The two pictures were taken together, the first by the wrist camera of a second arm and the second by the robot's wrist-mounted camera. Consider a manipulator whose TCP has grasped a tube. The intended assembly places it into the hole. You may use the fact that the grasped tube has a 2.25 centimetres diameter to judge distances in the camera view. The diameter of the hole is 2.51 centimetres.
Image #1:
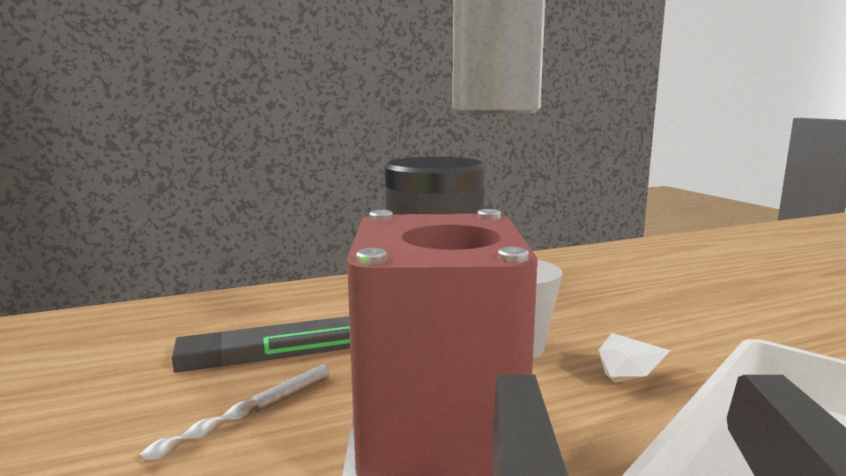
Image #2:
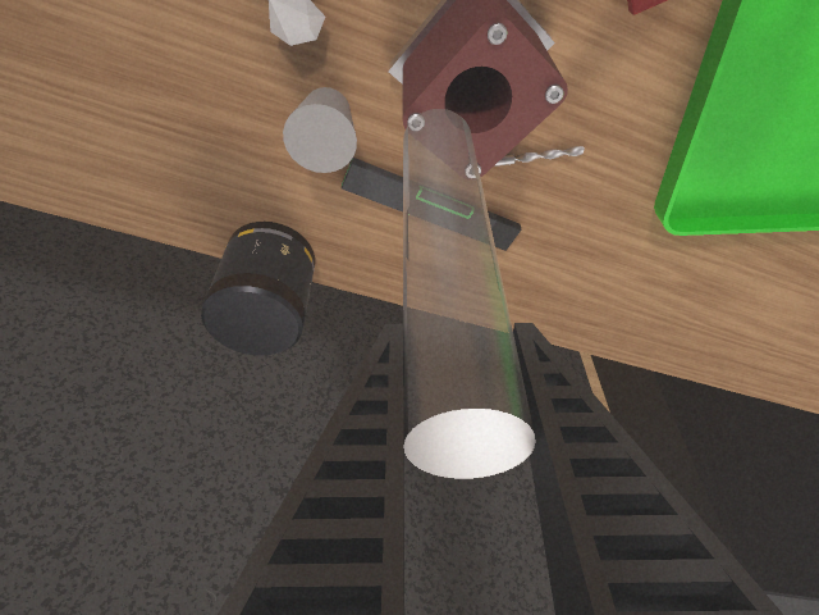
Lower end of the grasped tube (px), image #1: (495, 111)
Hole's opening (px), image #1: (451, 236)
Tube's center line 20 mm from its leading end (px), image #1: (498, 30)
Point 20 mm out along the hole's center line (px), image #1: (451, 156)
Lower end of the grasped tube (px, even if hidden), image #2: (437, 140)
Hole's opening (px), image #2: (478, 101)
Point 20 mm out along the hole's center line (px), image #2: (484, 125)
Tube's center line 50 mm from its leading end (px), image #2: (446, 231)
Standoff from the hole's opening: 30.2 mm
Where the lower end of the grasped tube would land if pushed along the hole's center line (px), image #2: (433, 102)
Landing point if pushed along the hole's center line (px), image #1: (492, 225)
